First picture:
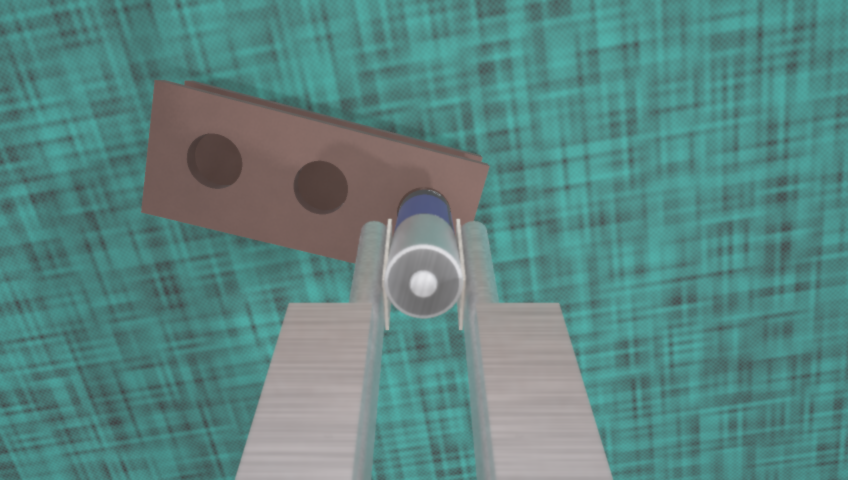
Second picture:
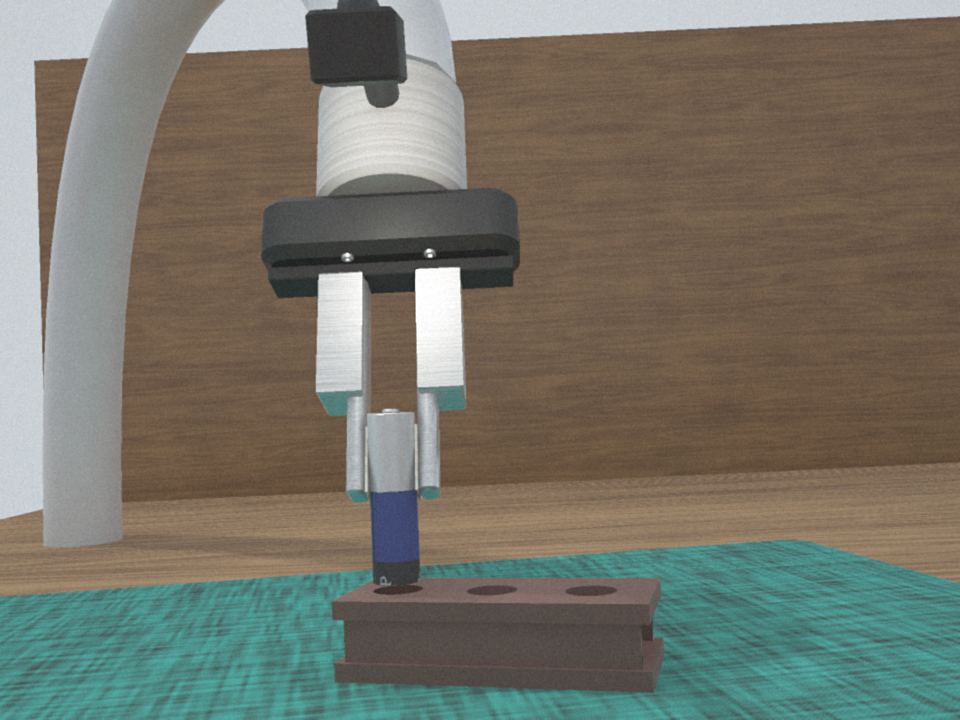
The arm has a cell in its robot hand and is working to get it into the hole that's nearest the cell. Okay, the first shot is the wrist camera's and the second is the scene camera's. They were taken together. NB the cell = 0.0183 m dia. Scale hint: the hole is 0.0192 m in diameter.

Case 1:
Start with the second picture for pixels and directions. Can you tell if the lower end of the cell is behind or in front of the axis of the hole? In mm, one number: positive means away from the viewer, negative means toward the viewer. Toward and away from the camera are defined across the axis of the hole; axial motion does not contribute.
-0.2
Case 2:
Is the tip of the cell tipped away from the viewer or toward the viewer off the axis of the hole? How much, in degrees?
0°
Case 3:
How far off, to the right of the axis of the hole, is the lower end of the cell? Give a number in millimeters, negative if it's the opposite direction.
-0.3
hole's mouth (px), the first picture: [423, 213]
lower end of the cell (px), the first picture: [424, 215]
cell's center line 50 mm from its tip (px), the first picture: [423, 261]
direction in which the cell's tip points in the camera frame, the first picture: [0.01, -0.29, 0.96]
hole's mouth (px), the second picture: [398, 589]
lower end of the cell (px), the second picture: [396, 581]
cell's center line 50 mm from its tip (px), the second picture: [392, 451]
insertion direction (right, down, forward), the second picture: [0.05, 1.00, -0.04]
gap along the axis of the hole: 3.1 mm
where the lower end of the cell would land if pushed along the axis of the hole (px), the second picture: [397, 589]
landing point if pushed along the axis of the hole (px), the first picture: [424, 213]
